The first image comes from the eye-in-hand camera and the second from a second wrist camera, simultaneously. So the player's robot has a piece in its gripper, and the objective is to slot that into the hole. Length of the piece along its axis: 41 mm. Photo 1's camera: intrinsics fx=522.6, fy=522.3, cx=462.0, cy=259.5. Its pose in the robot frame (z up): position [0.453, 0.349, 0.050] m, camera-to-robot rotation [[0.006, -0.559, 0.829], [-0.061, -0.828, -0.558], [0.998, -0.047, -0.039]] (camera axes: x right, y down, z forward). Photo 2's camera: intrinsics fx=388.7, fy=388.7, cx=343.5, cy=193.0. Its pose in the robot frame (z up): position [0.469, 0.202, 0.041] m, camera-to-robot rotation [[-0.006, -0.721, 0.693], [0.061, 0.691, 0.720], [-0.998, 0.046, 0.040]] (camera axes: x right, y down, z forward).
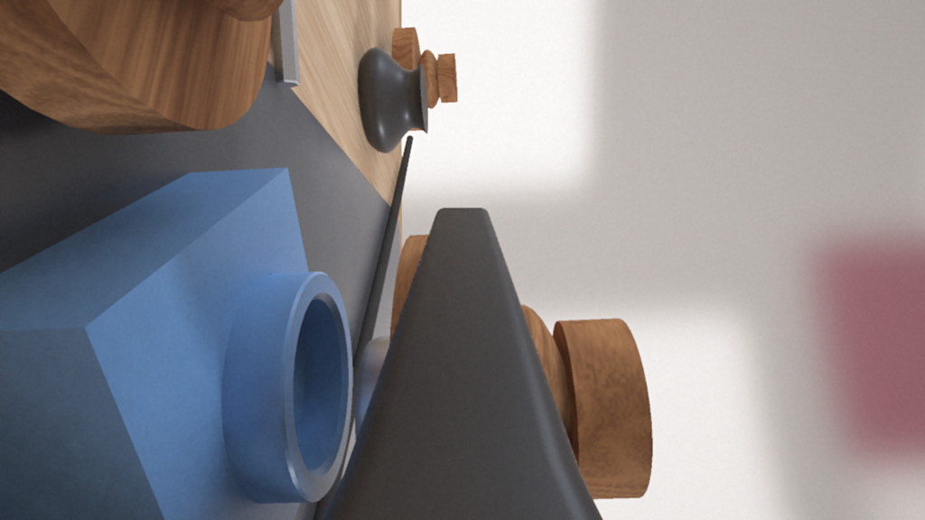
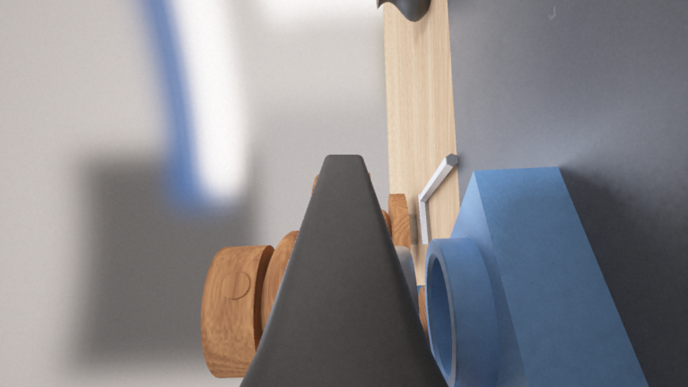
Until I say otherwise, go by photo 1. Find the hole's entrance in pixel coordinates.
(325, 381)
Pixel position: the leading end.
(372, 413)
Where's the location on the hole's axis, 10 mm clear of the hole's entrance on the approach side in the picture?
(387, 378)
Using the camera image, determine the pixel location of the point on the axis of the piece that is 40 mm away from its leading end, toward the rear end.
(617, 404)
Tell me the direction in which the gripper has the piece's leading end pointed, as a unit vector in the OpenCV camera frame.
[-1.00, 0.05, 0.04]
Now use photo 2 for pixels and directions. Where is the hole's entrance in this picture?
(437, 314)
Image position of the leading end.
(411, 302)
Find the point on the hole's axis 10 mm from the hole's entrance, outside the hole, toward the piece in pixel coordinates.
(394, 315)
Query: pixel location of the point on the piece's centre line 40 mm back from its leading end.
(231, 309)
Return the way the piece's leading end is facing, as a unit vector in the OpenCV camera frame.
[1.00, -0.05, -0.04]
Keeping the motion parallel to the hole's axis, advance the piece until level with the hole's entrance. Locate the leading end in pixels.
(441, 301)
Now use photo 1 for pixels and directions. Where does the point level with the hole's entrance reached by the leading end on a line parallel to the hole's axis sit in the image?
(333, 414)
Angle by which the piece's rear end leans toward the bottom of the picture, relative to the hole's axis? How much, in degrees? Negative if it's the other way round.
0
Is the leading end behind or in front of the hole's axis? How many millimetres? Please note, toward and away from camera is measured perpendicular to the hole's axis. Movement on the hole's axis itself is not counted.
Behind, 4.9 mm
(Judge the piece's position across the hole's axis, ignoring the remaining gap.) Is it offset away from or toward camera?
Away
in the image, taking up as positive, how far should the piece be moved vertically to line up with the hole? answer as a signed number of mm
+5.3 mm
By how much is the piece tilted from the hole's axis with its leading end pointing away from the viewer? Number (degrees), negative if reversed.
0
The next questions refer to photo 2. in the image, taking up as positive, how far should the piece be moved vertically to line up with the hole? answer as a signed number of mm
-2.6 mm
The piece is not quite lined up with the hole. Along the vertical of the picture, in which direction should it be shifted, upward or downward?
Downward
